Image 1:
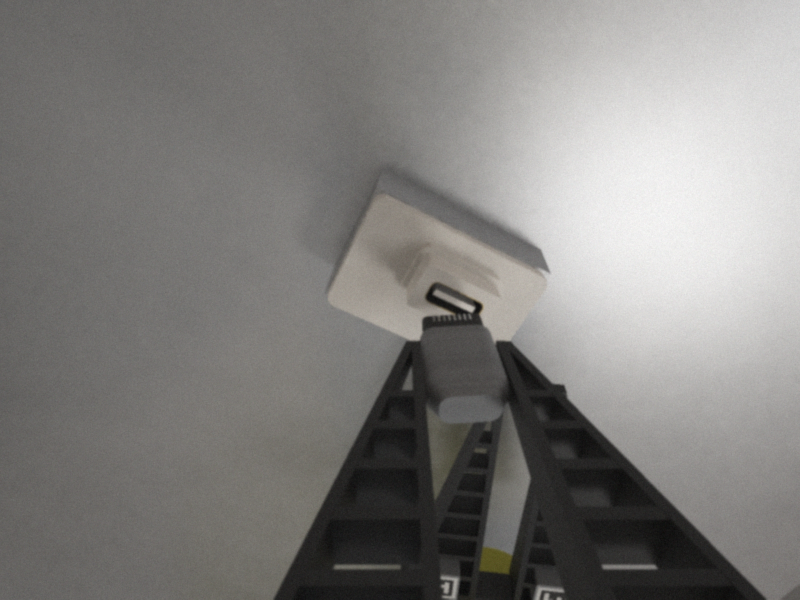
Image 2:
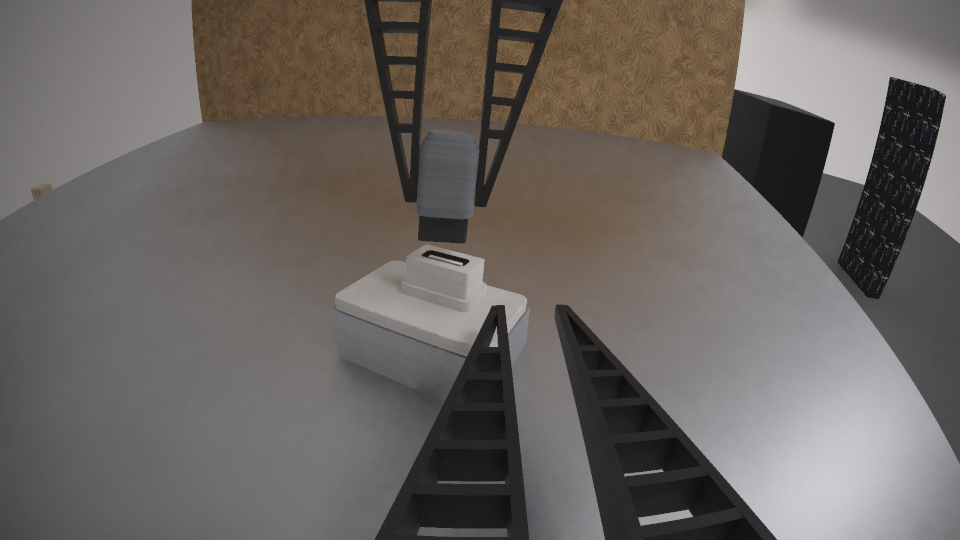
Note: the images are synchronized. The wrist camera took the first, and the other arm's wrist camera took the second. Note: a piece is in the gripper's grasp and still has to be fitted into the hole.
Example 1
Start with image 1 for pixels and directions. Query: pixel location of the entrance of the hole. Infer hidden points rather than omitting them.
(454, 302)

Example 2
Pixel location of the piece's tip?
(451, 323)

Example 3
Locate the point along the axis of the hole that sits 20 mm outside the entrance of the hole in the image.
(459, 330)

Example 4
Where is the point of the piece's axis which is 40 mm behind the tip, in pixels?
(468, 398)

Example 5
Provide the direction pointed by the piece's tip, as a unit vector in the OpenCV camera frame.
[-0.02, -0.46, 0.89]

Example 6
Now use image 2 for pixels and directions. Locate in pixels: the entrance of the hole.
(445, 258)

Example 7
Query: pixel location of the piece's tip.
(441, 239)

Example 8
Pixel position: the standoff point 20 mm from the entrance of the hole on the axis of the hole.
(447, 213)

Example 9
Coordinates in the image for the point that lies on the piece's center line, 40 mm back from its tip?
(450, 143)

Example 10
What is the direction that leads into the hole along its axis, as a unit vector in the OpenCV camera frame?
[-0.08, 0.90, 0.42]

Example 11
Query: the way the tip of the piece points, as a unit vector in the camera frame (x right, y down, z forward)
[-0.11, 0.89, 0.44]

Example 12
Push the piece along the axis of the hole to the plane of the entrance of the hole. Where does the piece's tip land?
(440, 260)

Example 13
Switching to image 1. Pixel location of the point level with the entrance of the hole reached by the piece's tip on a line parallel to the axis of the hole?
(448, 310)

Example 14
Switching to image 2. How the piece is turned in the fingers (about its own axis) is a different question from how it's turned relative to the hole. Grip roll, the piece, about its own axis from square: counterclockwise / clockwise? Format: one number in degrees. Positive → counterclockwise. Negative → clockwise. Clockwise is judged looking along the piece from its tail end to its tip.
3

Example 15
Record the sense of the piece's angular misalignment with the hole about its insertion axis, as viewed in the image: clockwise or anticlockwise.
anticlockwise

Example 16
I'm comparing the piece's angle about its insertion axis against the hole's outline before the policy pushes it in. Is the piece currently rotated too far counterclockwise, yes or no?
Yes.

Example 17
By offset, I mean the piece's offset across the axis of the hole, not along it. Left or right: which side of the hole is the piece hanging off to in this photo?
left

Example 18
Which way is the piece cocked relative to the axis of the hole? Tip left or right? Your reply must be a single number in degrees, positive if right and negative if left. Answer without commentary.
-2

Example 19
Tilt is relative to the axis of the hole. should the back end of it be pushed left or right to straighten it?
left

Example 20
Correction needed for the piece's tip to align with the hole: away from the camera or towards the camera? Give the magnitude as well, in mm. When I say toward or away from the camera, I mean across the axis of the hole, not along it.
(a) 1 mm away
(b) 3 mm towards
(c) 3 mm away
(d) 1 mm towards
c

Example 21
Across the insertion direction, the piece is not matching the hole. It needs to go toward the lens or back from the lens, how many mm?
Back from the lens, 3 mm.
